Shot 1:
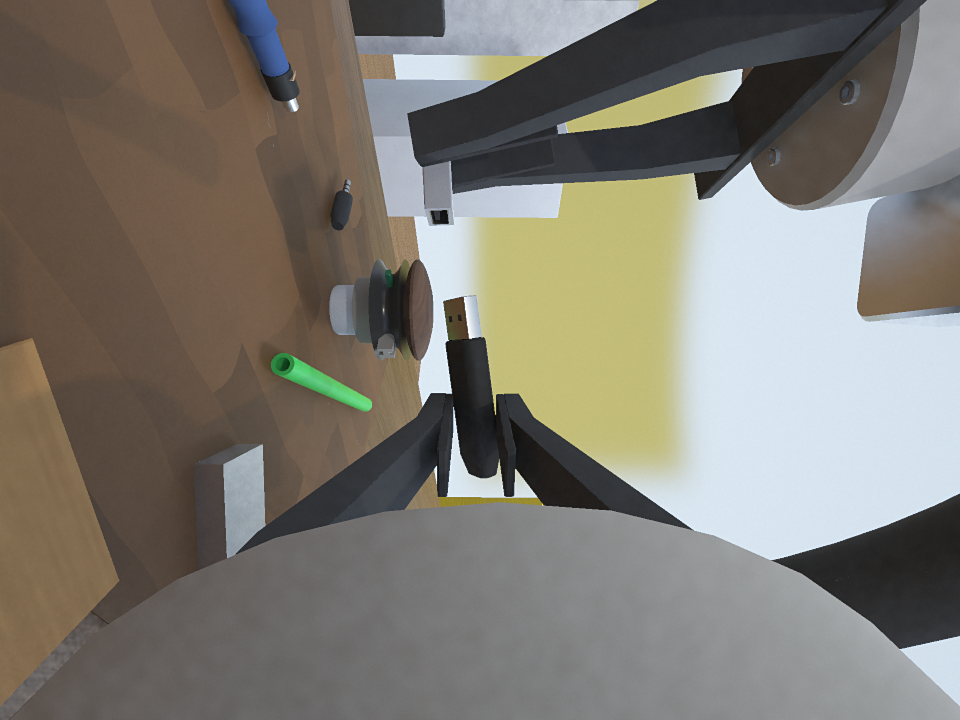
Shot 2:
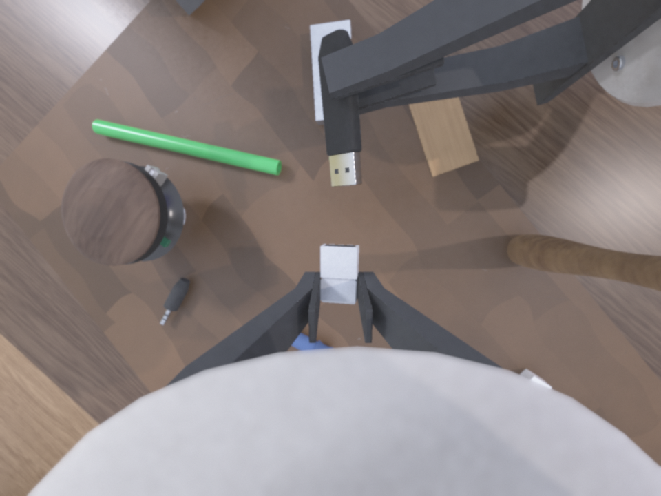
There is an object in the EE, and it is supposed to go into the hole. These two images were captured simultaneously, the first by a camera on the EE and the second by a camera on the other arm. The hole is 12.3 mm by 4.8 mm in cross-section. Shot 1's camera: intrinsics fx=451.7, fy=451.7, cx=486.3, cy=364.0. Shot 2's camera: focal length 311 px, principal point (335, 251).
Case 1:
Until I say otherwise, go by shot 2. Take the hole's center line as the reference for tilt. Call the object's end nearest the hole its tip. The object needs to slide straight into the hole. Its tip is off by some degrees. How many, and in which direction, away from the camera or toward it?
4 degrees, away from the camera.

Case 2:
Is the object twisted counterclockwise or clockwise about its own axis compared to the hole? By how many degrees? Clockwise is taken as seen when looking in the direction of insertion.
31 degrees clockwise

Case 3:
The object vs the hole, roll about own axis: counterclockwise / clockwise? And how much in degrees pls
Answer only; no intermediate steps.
31 degrees clockwise

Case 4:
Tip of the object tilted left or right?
Right

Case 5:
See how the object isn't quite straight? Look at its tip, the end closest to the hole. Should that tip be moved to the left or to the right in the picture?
Left

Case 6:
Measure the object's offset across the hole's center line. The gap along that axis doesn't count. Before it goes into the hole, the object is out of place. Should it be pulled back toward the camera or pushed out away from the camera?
Pushed out

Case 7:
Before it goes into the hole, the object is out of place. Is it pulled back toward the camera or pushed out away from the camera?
Pulled back

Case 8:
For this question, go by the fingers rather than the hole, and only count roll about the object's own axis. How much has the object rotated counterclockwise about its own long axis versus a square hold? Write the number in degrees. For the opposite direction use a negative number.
-32
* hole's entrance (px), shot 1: (440, 217)
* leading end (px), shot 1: (459, 298)
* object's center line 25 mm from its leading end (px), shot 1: (470, 383)
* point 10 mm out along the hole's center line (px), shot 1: (441, 251)
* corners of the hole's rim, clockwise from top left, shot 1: (430, 210), (447, 209), (449, 223), (433, 224)
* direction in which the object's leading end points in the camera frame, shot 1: [-0.13, -0.99, -0.09]
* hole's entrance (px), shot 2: (340, 245)
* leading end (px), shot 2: (346, 185)
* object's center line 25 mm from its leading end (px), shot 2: (341, 117)
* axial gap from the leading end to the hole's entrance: 24 mm
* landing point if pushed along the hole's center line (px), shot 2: (345, 247)
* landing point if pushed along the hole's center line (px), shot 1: (454, 213)
